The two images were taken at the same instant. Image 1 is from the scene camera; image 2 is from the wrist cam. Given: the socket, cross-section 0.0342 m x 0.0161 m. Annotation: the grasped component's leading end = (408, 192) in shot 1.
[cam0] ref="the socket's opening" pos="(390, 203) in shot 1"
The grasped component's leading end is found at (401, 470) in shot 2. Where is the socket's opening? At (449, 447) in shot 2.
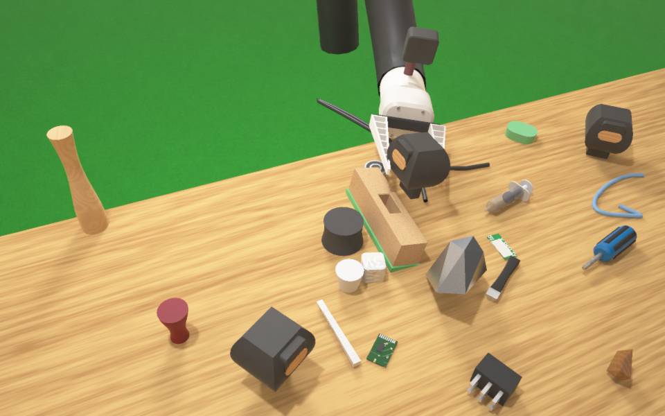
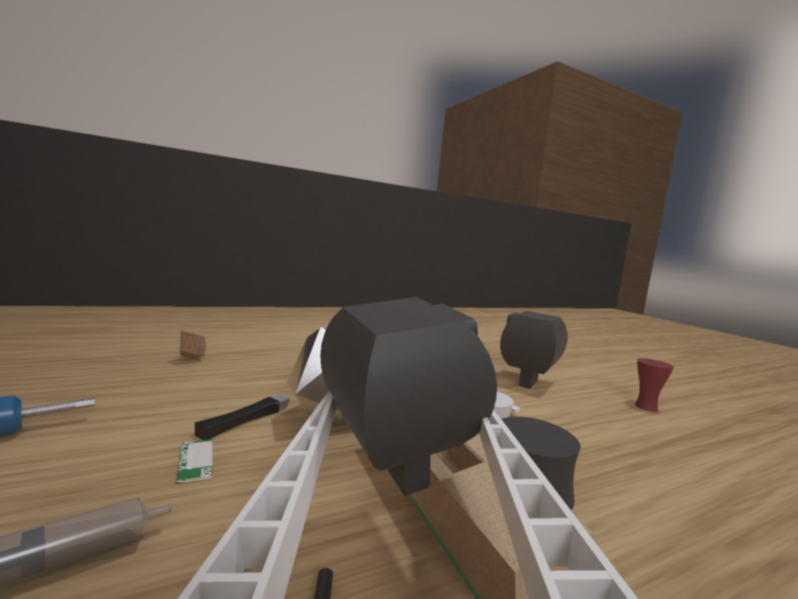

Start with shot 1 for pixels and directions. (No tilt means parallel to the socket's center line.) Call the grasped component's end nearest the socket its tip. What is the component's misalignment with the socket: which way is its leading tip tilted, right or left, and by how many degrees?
Right, 5 degrees

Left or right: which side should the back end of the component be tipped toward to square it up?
Right

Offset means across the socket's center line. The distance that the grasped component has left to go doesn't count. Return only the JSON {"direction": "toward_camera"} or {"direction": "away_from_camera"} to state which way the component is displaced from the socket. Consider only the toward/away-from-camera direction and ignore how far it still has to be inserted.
{"direction": "away_from_camera"}

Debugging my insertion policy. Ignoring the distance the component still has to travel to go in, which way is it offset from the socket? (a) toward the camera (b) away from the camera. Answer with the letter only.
b

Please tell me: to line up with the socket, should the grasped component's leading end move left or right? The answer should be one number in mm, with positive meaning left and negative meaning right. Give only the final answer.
16.4

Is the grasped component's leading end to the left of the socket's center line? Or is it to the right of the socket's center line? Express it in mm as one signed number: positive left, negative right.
-16.4

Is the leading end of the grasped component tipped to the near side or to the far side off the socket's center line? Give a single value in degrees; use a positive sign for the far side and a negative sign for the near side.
-1

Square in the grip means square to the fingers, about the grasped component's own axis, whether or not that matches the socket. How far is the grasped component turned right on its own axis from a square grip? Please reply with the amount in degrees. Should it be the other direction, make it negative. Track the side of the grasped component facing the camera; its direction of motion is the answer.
25
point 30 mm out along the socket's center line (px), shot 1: (397, 183)
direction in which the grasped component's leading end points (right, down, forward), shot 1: [-0.15, 0.78, 0.61]
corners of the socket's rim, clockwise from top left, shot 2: (420, 435), (446, 426), (482, 461), (453, 472)
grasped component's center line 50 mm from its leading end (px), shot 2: (400, 366)
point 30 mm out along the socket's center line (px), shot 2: (445, 392)
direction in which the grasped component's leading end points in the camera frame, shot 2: [0.01, 0.96, 0.26]
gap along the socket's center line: 5.5 mm
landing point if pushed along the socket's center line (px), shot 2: (402, 481)
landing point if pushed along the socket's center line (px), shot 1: (407, 195)
